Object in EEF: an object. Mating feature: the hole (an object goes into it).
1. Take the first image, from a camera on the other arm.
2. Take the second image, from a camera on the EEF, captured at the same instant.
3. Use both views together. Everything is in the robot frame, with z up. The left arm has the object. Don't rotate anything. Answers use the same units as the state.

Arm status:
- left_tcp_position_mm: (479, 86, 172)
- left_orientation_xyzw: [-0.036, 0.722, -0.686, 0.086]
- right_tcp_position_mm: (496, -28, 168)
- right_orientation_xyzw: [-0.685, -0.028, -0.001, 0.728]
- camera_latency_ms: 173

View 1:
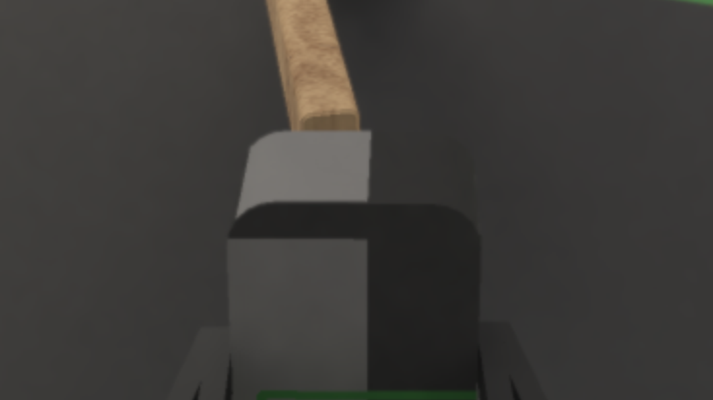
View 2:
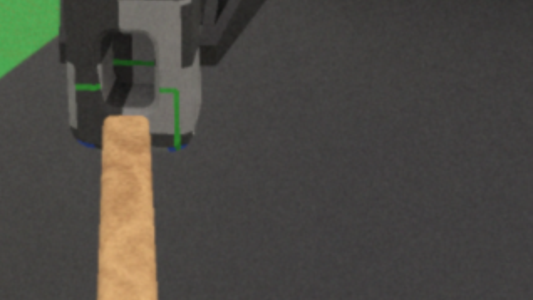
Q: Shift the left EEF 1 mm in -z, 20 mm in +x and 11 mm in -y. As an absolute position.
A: (499, 75, 171)
